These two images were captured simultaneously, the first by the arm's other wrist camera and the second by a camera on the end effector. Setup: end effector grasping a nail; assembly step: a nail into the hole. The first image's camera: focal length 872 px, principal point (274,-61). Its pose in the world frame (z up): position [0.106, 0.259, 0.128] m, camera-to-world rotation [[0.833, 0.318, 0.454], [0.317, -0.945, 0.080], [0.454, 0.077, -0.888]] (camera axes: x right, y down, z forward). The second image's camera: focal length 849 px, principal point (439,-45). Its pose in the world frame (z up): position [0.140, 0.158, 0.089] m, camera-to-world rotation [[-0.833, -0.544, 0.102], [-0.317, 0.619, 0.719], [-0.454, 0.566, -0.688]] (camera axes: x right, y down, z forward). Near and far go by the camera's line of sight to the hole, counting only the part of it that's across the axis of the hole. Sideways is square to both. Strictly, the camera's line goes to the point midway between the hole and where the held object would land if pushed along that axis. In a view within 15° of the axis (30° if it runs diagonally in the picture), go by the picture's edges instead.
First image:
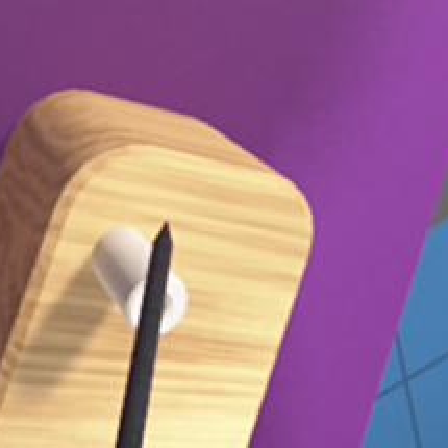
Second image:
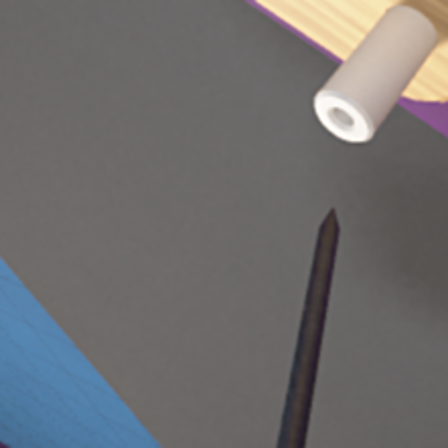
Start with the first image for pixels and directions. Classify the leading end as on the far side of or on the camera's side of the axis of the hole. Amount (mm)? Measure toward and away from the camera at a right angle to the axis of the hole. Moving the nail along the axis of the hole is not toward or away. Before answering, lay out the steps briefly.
The first image: leading end at (166,222), hole at (158,307)
The second image: leading end at (333,208), hole at (341,119)
Let g be the gap along the axis, d the offset away from the first image's camera, and s the offset to the right in the first image
s ≈ 5.7 mm
In the first image it looks -5.5 mm out along the axis: 0.55 g + 0.84 d - 0.05 s = -5.5
In the second image it looks 7.3 mm out along the axis: 0.86 g - 0.24 d + 0.45 s = 7.3
Solving: g = 3.2 mm, d = -8.3 mm
Answer: 8.3 mm to the camera's side

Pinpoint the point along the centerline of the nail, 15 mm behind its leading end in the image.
(145,348)

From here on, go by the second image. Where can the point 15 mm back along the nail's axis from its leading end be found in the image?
(311,328)

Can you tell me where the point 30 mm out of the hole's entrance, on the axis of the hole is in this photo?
(109,422)

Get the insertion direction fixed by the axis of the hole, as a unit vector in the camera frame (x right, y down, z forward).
[0.45, -0.57, 0.69]

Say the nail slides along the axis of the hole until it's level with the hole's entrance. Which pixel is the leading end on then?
(350,184)

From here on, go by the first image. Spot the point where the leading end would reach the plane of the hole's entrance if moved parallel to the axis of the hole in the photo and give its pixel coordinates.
(155,210)

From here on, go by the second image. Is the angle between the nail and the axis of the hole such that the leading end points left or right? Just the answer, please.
Left

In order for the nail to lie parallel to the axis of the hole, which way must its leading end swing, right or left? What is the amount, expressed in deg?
16° right
